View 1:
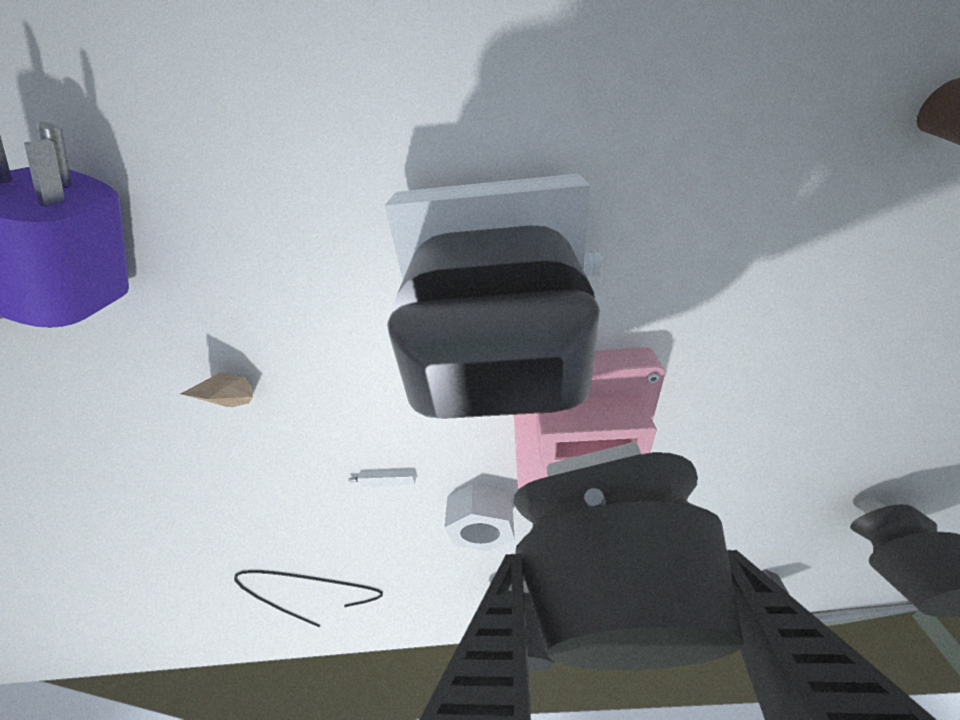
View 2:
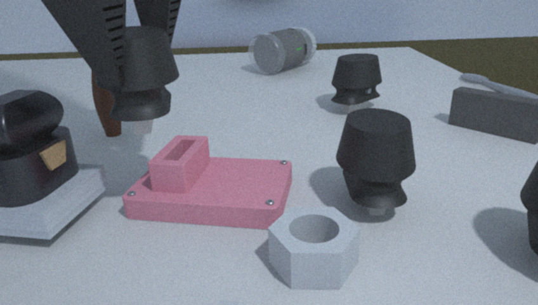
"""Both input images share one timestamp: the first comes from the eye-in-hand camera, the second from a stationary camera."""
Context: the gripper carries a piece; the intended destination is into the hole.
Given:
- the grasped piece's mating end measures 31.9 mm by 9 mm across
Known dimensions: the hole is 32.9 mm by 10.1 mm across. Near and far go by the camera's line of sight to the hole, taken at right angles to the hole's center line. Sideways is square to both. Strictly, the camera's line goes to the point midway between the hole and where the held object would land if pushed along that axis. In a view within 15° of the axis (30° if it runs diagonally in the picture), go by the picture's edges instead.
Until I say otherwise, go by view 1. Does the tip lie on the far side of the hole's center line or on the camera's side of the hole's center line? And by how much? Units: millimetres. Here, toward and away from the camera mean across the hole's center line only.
18.1 mm to the camera's side
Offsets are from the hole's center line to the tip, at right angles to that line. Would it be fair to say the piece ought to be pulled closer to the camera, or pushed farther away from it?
pushed
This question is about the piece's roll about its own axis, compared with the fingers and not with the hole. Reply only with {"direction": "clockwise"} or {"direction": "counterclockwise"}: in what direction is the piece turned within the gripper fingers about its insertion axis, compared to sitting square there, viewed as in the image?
{"direction": "counterclockwise"}
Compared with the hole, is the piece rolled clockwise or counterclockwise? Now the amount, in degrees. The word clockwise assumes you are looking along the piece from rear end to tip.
21.2° counterclockwise
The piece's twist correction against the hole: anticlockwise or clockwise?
The twist correction is clockwise.
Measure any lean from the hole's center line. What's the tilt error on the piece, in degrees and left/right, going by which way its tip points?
1.8° right
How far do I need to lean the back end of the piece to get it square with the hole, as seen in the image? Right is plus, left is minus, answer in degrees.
1.8°
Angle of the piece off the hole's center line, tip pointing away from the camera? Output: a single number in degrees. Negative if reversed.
-1.5
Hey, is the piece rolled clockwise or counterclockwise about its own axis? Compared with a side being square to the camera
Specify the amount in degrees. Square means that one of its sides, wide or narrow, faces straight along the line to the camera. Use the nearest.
7.9° counterclockwise
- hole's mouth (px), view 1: (596, 449)
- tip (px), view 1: (593, 460)
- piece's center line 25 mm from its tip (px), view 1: (610, 530)
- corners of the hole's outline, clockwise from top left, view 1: (556, 443), (638, 439), (634, 455), (556, 458)
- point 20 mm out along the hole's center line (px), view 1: (609, 491)
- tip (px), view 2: (145, 124)
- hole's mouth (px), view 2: (179, 148)
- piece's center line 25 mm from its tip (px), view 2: (139, 84)
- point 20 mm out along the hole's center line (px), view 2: (175, 118)
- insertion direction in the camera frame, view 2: [0.03, 0.92, 0.40]
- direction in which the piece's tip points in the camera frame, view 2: [0.00, 0.90, 0.43]
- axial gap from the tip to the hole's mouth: 18.0 mm
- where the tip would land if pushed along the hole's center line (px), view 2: (149, 151)
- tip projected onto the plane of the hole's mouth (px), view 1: (582, 422)
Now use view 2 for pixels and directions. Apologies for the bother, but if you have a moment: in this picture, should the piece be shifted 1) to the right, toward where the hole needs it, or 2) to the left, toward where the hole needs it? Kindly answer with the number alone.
1
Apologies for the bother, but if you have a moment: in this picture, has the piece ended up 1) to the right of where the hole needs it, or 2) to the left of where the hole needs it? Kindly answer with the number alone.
2
